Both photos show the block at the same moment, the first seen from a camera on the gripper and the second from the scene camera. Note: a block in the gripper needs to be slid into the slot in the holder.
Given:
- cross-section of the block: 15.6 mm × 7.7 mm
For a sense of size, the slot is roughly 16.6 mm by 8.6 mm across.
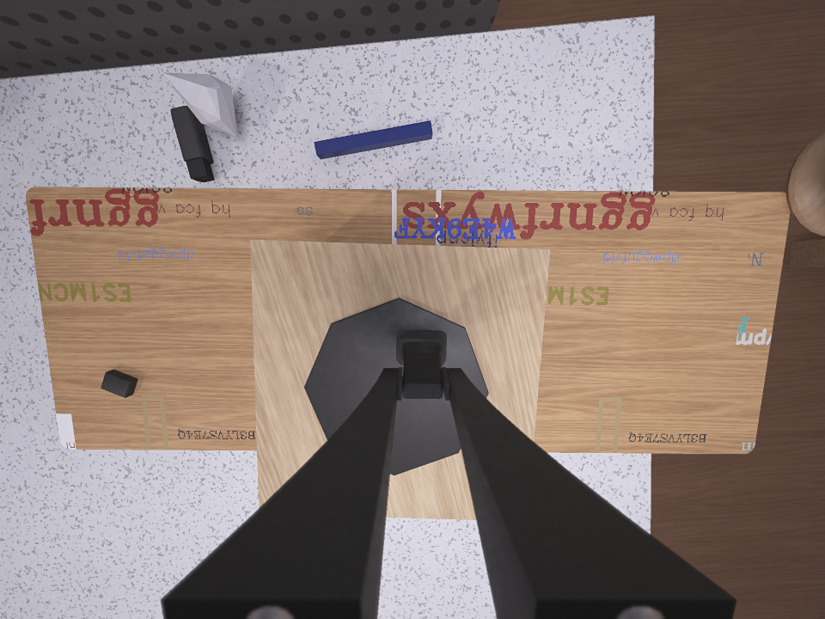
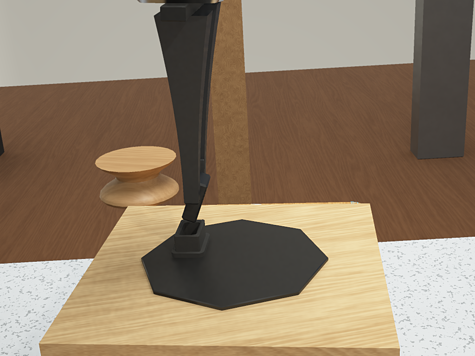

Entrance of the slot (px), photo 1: (421, 352)
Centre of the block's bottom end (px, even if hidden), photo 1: (422, 358)
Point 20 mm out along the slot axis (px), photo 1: (423, 365)
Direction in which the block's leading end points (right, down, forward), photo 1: [0.02, -0.47, 0.88]
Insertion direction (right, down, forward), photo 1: [0.00, -0.12, 0.99]
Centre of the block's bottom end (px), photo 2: (190, 215)
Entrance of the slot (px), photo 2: (189, 227)
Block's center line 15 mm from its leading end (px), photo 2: (198, 189)
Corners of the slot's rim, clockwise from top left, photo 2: (184, 220), (200, 220), (195, 234), (178, 234)
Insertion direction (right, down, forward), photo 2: [0.05, 0.94, 0.35]
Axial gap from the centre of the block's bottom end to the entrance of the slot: 0.007 m
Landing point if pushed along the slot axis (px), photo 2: (191, 227)
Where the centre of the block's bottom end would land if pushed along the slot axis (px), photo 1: (421, 354)
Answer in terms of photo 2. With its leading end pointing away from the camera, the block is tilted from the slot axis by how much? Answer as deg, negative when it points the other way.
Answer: 5
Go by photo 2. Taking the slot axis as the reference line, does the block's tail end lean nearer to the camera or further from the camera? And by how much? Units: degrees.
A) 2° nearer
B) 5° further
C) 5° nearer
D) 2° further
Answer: C
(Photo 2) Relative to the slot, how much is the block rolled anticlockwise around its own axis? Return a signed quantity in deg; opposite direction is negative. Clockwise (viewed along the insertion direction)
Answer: 2
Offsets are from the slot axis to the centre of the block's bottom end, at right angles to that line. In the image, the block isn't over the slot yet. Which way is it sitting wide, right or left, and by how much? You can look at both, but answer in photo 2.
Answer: Right, 1 mm
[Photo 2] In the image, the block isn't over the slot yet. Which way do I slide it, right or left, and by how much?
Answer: Left, 1 mm
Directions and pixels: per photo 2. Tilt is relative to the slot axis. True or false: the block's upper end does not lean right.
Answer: false
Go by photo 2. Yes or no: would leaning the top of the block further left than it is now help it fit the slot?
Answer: yes
